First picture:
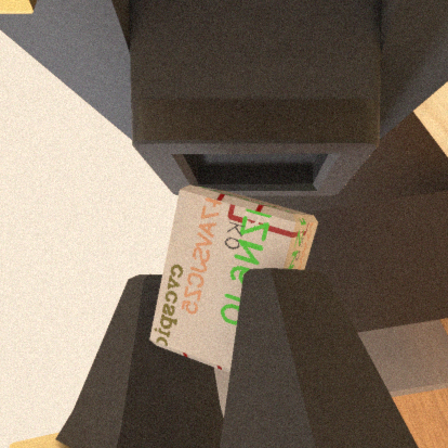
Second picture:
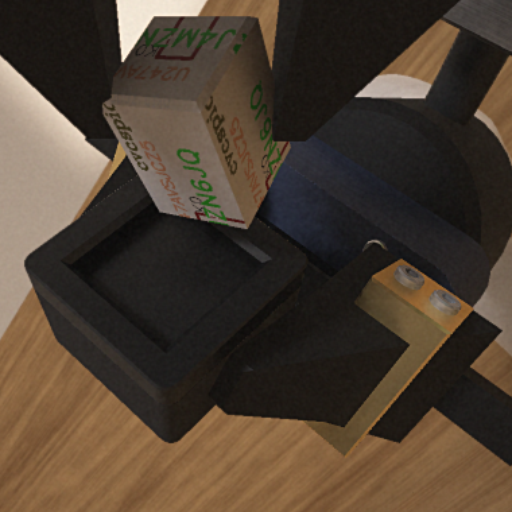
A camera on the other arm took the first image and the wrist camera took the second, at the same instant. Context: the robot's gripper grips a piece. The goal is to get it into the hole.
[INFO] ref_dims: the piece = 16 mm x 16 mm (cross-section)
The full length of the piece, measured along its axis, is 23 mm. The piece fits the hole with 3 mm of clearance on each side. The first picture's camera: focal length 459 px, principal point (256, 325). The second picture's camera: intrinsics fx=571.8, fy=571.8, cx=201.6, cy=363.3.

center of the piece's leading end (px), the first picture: (256, 201)
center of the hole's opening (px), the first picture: (255, 175)
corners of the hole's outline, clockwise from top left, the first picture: (179, 156), (331, 155), (312, 189), (198, 190)
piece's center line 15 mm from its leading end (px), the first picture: (231, 301)
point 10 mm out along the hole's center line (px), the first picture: (255, 235)
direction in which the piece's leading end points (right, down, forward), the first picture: [0.25, -0.92, -0.29]
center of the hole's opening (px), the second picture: (166, 259)
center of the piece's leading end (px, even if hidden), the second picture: (225, 184)
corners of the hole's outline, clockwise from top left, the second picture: (69, 260), (167, 186), (263, 258), (166, 344)
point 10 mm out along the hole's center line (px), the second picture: (164, 217)
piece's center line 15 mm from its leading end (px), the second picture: (194, 106)
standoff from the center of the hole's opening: 6.9 mm
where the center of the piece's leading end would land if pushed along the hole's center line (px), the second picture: (223, 213)
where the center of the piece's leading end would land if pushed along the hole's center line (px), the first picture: (256, 150)
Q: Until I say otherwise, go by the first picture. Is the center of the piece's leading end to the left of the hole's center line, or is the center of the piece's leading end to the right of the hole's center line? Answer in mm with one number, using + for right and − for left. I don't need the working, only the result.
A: 0.1
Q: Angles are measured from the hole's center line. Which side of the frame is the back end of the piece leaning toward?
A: Left
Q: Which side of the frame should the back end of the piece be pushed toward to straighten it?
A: Right
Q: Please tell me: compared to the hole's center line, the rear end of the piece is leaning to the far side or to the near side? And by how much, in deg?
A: 13 degrees to the far side
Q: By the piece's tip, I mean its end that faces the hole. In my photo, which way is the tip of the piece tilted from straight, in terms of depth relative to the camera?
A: Toward the camera
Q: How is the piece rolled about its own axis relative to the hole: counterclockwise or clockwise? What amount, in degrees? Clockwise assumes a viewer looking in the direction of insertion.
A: 16 degrees counterclockwise
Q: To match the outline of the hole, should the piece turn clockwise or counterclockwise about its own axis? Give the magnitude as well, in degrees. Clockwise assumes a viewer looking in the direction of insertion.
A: 16 degrees clockwise
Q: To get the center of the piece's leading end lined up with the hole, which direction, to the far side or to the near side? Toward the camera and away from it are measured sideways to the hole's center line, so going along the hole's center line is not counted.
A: far side
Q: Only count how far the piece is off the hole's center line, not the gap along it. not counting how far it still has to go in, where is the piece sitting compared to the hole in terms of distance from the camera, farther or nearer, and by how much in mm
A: nearer, 13.4 mm
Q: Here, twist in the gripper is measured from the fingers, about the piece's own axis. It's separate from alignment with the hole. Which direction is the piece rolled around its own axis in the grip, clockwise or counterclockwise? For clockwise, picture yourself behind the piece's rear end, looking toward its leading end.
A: clockwise
